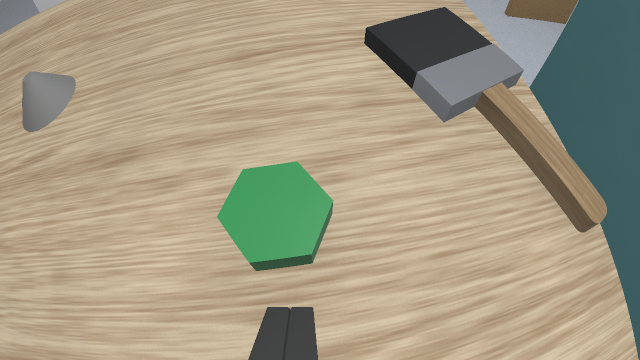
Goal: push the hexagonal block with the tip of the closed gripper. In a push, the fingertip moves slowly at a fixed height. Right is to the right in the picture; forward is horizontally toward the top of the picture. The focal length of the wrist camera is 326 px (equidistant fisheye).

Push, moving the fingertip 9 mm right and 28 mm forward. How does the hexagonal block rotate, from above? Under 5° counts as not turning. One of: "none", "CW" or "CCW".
CCW

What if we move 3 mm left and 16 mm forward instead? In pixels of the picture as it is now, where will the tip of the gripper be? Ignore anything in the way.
[283, 275]
